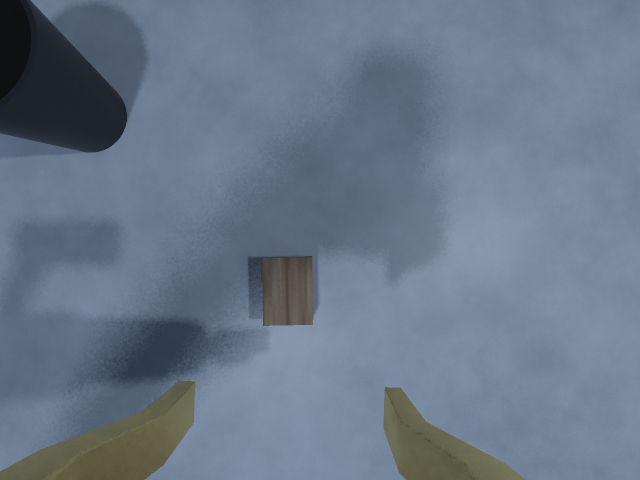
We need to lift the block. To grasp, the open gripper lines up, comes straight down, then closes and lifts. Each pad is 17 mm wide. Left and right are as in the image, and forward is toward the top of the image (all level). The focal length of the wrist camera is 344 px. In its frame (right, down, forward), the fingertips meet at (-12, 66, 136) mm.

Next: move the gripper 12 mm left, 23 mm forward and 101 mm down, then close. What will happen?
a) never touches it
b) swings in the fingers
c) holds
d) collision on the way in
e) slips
a

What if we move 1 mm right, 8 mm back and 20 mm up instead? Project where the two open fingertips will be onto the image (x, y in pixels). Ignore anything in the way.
(176, 453) and (398, 460)

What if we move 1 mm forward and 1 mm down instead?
(195, 397) and (383, 403)

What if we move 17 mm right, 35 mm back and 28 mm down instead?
(251, 451) and (409, 456)

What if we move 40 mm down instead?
(223, 366) and (369, 371)
